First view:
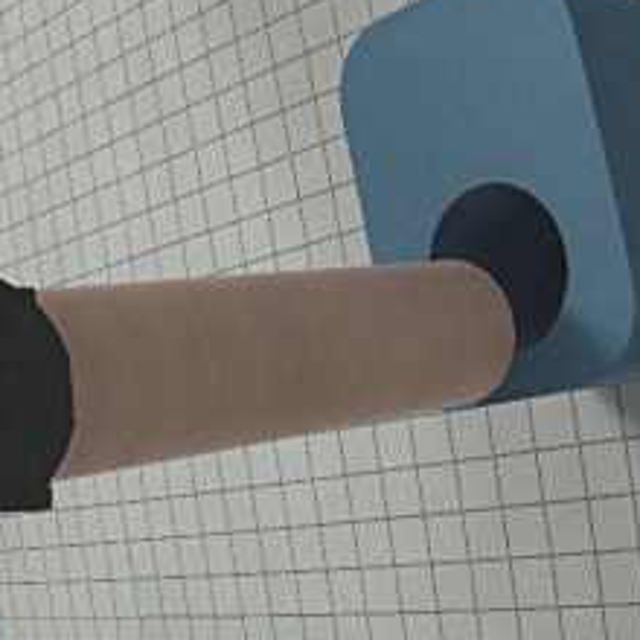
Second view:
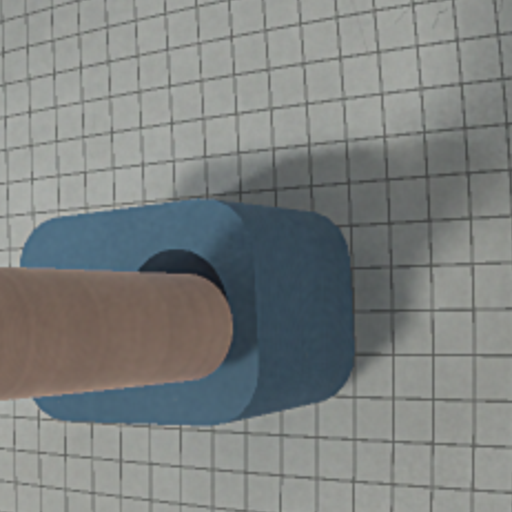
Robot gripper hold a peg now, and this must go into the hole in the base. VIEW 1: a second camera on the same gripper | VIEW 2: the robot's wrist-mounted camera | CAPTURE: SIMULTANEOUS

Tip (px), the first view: [455, 332]
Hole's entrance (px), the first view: [495, 269]
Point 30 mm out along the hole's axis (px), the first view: [358, 276]
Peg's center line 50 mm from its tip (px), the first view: [194, 366]
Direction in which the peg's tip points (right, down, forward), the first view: [0.78, -0.10, 0.62]
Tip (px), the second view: [186, 327]
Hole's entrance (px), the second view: [175, 311]
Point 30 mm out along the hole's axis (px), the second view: [82, 315]
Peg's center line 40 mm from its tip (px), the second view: [54, 331]
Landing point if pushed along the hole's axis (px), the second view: [209, 325]
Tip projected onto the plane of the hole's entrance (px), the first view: [489, 328]
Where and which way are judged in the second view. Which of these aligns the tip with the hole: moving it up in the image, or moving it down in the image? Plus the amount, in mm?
Up, 3.3 mm
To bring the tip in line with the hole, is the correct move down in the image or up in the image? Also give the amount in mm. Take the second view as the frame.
Up, 3.3 mm
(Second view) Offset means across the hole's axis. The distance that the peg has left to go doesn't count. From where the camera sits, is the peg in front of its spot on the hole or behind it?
in front
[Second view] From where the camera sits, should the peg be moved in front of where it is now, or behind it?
behind
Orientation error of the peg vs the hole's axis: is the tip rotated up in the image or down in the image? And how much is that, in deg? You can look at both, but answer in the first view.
Up, 1°
